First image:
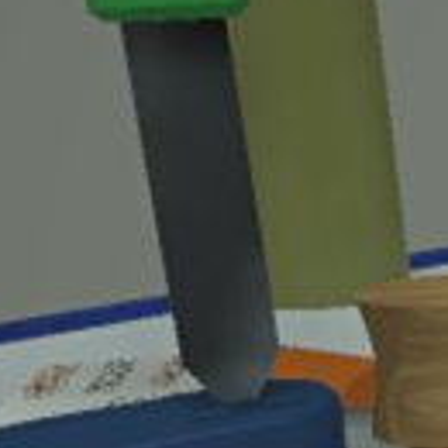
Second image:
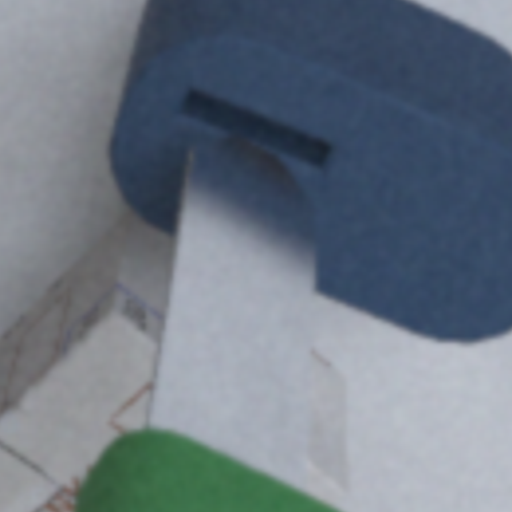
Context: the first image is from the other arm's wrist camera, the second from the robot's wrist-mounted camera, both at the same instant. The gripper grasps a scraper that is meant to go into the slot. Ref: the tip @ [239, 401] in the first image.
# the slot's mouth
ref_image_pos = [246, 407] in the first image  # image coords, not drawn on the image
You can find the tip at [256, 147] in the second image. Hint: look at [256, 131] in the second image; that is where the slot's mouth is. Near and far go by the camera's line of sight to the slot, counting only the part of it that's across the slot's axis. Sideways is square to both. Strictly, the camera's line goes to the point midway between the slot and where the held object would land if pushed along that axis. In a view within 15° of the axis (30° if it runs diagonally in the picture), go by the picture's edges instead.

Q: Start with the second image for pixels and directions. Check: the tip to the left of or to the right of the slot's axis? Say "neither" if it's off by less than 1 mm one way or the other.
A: neither
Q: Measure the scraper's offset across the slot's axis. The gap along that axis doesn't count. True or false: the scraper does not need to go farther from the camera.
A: True
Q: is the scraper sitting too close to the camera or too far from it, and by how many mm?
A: too far from the camera, 1.7 mm
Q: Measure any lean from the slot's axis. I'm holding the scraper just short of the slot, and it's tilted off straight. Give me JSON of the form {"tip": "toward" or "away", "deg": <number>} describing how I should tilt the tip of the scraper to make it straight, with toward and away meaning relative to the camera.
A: {"tip": "away", "deg": 3}
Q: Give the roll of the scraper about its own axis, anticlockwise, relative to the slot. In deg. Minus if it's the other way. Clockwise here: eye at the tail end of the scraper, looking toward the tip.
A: -7
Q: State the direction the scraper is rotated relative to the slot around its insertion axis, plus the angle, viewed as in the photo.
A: clockwise, 7°
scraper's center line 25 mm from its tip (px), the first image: [214, 257]
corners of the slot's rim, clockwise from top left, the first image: [187, 415], [298, 395], [304, 400], [192, 420]
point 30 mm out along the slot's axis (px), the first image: [219, 235]
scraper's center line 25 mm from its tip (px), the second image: [246, 258]
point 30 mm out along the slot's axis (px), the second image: [248, 253]
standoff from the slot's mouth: 1.0 mm
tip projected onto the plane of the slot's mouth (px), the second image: [257, 144]
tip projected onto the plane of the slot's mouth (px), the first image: [239, 406]
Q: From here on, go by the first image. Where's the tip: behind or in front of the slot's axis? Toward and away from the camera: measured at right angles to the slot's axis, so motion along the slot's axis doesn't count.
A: behind
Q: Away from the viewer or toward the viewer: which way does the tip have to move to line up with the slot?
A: toward
